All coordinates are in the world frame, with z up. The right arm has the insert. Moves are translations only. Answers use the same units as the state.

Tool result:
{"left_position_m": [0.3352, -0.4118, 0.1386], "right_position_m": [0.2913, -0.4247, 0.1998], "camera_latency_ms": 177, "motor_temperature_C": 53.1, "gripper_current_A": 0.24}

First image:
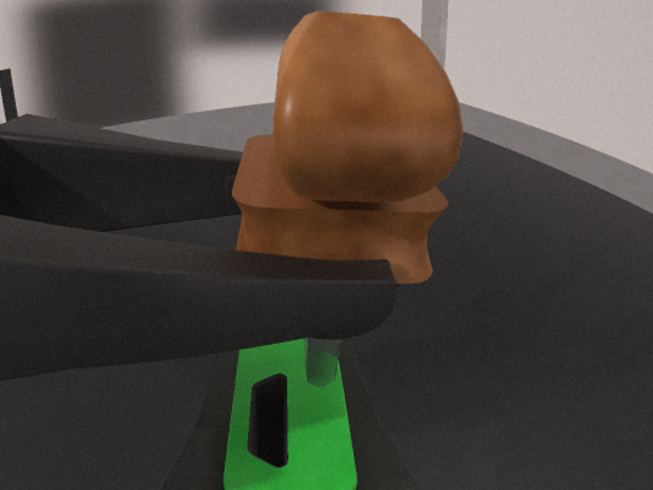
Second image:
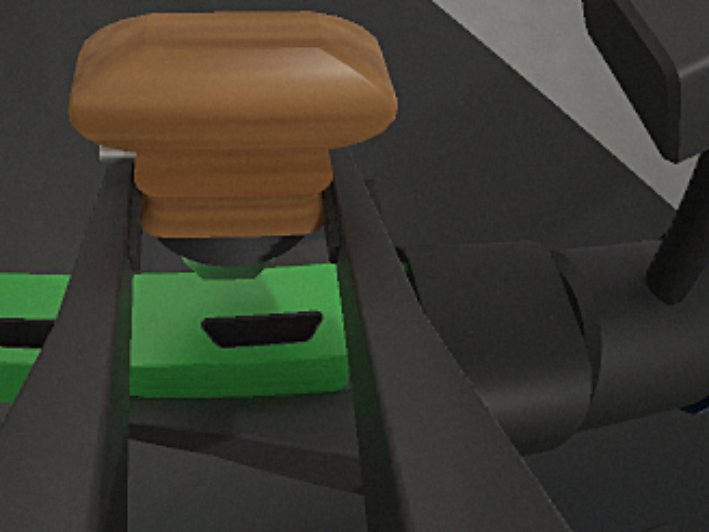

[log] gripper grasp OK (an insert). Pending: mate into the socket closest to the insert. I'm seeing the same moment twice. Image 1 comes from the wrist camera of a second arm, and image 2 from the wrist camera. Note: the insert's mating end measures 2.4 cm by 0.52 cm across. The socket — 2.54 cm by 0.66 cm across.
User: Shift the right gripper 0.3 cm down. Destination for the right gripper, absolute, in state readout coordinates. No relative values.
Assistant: [0.2913, -0.4247, 0.1968]
